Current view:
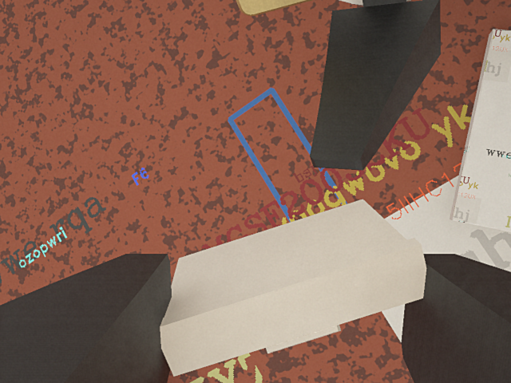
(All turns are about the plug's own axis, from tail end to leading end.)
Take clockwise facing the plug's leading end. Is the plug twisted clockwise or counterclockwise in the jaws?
Clockwise

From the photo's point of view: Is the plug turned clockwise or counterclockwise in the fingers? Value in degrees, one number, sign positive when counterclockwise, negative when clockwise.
18
